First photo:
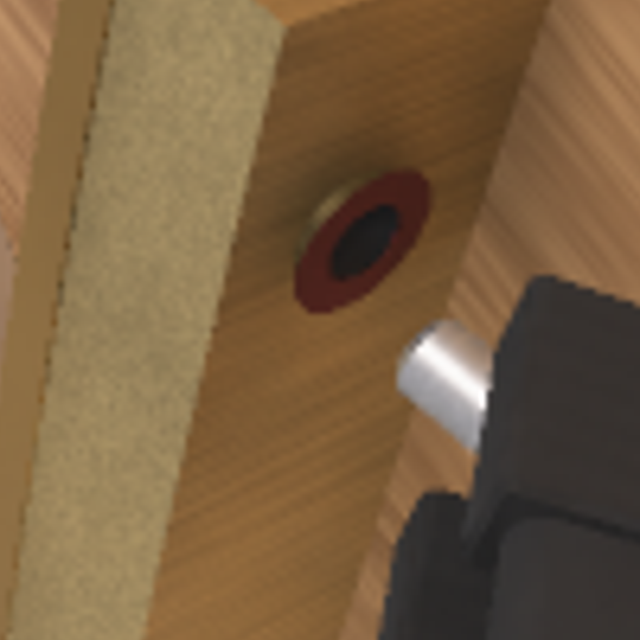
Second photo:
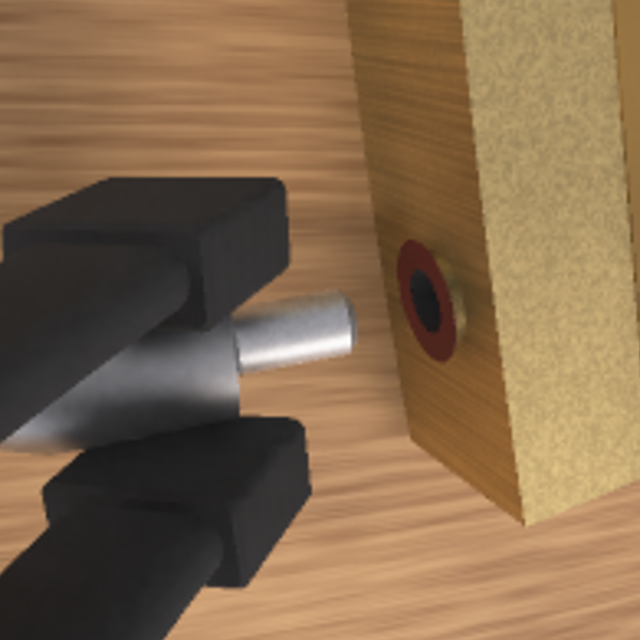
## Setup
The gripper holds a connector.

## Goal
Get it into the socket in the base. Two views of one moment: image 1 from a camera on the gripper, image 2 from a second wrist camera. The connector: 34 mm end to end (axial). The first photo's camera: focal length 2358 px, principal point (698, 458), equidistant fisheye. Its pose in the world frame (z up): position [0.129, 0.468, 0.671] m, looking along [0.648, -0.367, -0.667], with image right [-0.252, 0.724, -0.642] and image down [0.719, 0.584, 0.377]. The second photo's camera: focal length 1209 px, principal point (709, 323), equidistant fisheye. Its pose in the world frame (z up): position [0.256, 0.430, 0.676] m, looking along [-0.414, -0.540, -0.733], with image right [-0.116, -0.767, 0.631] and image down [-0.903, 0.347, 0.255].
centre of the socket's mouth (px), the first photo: (363, 242)
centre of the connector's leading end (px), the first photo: (418, 346)
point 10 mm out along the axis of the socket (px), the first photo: (471, 342)
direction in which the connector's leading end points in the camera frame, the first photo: [-0.76, -0.63, 0.17]
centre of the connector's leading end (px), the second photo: (351, 320)
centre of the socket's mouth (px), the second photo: (425, 301)
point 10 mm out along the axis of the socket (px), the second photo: (322, 333)
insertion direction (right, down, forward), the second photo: [0.77, -0.28, 0.57]
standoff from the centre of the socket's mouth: 8 mm
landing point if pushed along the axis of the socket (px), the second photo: (434, 294)
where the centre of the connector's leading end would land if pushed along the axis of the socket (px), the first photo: (334, 267)

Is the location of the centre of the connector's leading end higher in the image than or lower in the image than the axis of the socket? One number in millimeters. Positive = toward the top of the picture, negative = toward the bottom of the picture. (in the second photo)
0

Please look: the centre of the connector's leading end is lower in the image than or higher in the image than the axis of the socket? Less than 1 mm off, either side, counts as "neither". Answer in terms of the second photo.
neither
